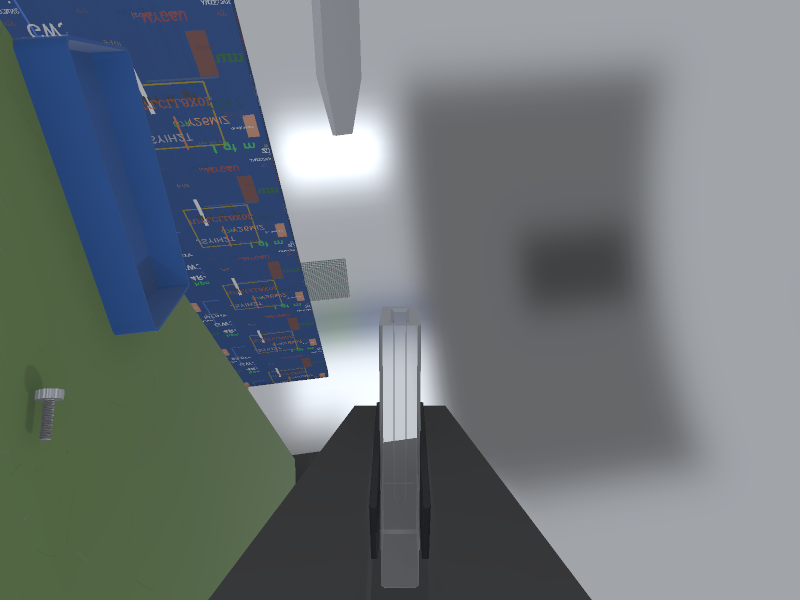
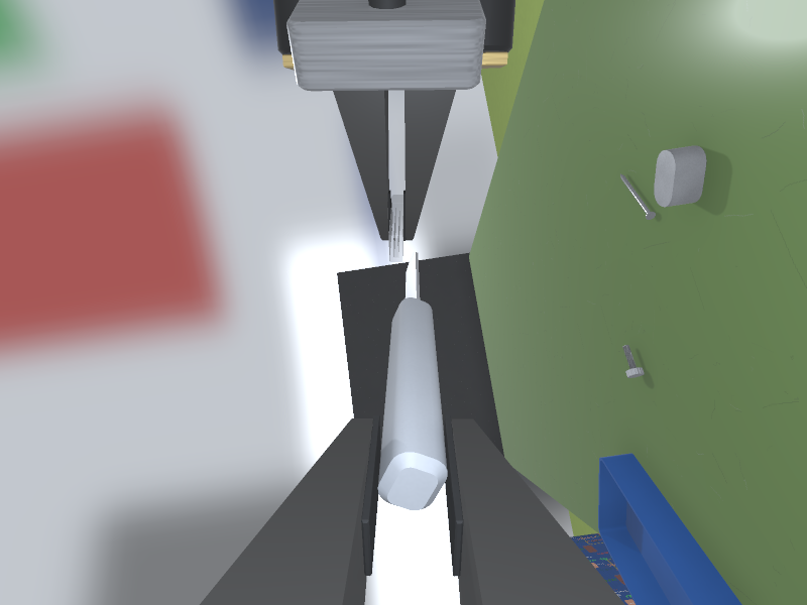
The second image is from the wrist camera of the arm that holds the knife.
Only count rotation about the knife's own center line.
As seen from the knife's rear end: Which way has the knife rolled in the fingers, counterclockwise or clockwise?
clockwise
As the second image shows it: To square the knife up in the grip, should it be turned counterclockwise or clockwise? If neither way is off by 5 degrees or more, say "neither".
counterclockwise
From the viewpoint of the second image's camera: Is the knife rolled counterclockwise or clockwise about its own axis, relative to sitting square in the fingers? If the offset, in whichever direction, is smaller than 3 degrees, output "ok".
clockwise
